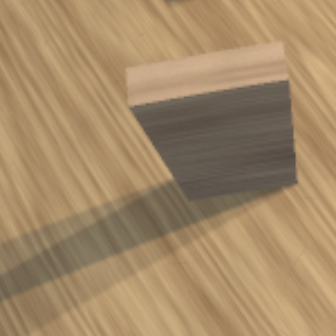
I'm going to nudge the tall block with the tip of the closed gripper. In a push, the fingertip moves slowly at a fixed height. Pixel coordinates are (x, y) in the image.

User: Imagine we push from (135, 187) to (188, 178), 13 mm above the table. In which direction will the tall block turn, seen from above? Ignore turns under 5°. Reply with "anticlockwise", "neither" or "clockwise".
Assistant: neither
